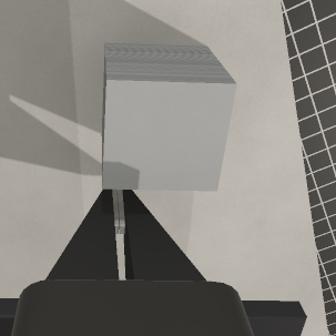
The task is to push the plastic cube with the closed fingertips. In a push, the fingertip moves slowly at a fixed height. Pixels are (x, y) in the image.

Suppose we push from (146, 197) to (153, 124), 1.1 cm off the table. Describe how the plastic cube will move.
It slides along with almost no turn.
